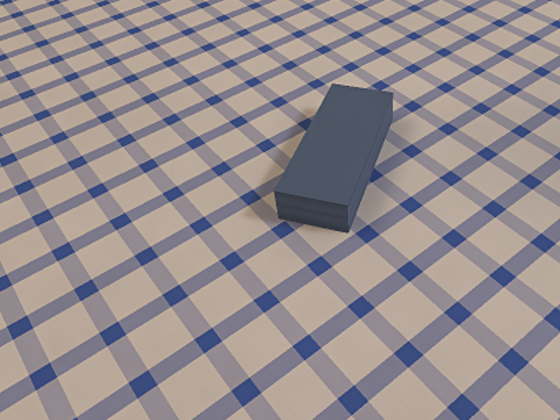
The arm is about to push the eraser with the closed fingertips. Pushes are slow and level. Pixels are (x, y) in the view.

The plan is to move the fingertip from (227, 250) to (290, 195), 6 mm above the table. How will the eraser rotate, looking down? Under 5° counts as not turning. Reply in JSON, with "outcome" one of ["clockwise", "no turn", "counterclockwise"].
{"outcome": "no turn"}
